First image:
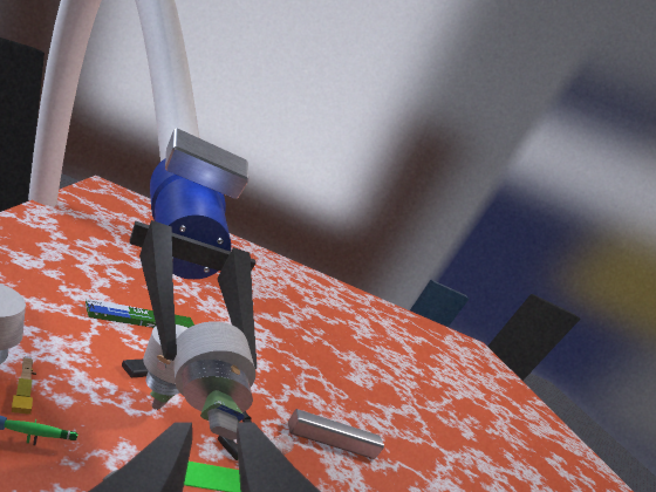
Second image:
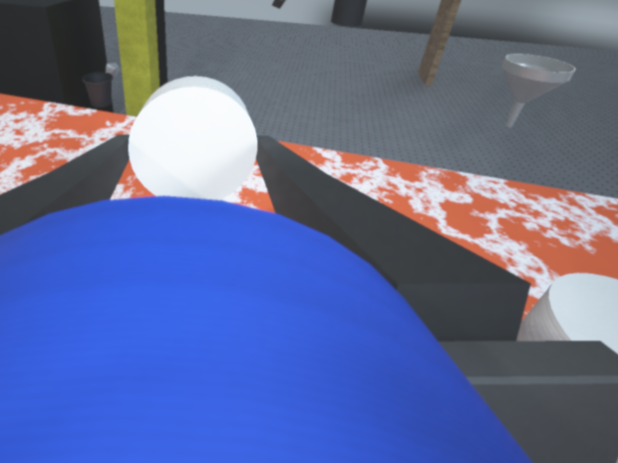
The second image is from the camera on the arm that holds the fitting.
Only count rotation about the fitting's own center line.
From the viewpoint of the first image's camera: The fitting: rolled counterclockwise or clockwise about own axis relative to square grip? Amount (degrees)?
Clockwise, 19°
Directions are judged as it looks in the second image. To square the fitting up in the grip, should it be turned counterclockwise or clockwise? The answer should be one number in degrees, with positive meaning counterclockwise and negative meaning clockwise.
-19
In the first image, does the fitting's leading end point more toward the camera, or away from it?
Toward
